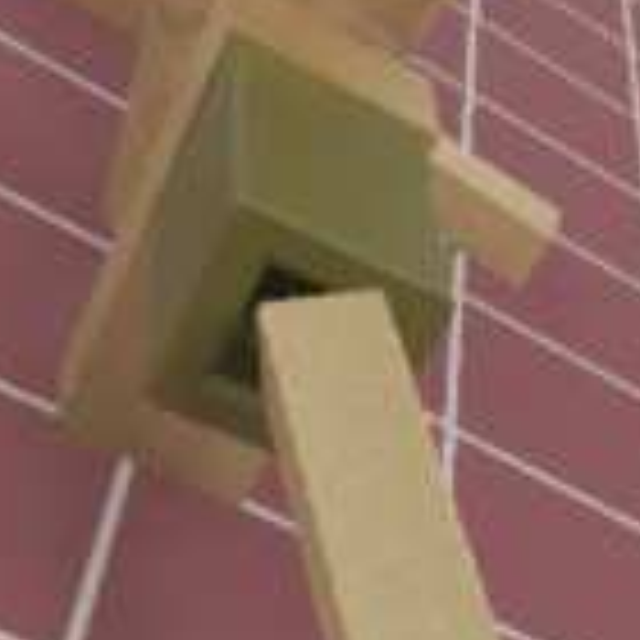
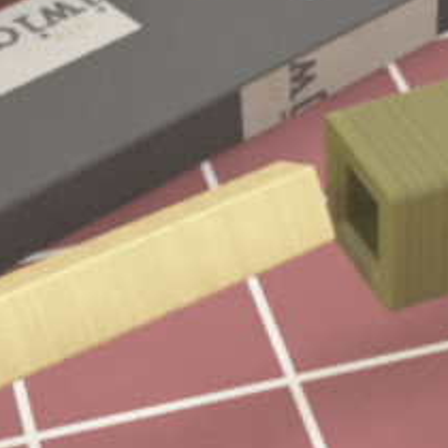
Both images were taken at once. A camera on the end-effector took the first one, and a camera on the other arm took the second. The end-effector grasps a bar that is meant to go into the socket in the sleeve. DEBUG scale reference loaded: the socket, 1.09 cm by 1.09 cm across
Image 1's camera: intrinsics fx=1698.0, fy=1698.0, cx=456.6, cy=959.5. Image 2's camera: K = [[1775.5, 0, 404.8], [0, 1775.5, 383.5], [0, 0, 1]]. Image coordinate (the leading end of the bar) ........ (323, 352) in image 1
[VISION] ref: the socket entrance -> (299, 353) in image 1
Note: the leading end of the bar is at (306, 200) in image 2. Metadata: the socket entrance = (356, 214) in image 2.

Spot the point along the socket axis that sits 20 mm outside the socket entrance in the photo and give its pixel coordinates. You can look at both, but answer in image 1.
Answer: (310, 498)

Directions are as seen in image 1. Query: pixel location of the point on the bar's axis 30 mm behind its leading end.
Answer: (400, 616)

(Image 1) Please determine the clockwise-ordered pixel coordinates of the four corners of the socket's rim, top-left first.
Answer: (267, 270), (388, 326), (329, 430), (212, 380)

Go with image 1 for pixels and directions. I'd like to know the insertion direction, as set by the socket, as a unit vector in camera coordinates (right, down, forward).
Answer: [-0.10, -0.77, 0.63]

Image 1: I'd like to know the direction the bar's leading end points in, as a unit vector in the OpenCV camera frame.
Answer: [-0.22, -0.80, 0.55]

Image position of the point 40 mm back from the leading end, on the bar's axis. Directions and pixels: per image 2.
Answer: (20, 323)

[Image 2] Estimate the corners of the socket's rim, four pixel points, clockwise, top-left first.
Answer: (338, 157), (374, 206), (374, 271), (339, 222)

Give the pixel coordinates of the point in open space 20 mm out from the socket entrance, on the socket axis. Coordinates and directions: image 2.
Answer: (213, 258)

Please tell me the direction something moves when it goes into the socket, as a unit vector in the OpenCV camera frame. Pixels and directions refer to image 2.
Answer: [0.89, -0.31, 0.32]

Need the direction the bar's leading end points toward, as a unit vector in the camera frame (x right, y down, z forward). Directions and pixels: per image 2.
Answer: [0.82, -0.40, 0.41]

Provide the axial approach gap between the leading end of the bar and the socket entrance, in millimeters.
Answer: 6.8 mm

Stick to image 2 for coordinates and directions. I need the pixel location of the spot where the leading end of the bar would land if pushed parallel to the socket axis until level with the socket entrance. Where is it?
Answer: (355, 186)

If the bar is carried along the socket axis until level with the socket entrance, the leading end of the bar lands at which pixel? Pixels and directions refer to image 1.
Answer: (319, 307)

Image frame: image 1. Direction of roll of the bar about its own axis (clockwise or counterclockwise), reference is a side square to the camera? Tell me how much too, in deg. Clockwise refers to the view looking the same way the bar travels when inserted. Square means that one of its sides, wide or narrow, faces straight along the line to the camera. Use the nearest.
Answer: clockwise, 11°

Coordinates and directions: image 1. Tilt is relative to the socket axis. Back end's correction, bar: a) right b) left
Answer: b

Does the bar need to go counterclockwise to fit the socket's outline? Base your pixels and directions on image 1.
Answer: No

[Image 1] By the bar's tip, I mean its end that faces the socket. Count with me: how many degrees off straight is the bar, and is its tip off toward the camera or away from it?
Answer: 5 degrees, toward the camera.

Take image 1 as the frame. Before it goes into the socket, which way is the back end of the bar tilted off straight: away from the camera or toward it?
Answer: The back end is tilted 5° away from the camera.

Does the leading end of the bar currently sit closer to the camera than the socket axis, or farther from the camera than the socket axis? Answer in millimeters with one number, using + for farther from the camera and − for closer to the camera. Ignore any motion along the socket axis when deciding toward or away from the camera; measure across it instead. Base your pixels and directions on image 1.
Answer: -4.1

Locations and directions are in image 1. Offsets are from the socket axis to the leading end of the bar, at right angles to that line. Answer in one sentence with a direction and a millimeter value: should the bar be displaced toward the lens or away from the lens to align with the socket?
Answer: It should be displaced 4.1 mm away from the lens.

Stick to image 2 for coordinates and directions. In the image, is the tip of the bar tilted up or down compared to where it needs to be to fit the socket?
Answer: up

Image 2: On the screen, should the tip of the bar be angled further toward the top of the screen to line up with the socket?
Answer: No
